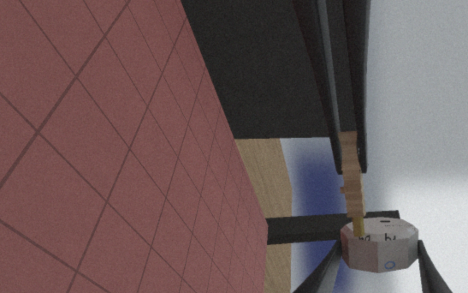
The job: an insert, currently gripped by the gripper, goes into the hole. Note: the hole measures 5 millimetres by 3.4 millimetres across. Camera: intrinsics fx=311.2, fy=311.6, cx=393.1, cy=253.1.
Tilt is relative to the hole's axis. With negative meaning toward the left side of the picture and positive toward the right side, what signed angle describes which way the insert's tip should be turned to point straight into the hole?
-3°
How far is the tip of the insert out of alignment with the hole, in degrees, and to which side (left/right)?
3 degrees, right
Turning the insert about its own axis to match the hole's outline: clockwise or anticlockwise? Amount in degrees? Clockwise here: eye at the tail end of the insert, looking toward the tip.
Can't tell exactly from this view: somewhere between 8 degrees clockwise and 33 degrees anticlockwise. A closer look or another angle would help.
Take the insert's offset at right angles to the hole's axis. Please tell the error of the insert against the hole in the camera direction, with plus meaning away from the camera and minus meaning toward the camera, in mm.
-23.4 mm
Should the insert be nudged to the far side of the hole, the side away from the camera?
Yes
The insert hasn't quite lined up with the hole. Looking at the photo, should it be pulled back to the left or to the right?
It should be pulled back to the right.
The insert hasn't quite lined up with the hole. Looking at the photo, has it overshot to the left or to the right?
It has overshot to the left.
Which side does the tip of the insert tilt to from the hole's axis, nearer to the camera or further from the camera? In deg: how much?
0 degrees
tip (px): (358, 235)
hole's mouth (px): (385, 221)
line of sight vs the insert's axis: 74 degrees
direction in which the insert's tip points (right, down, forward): [0.06, 0.94, 0.34]
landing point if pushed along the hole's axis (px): (358, 236)
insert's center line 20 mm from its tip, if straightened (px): (356, 184)
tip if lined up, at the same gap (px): (385, 221)
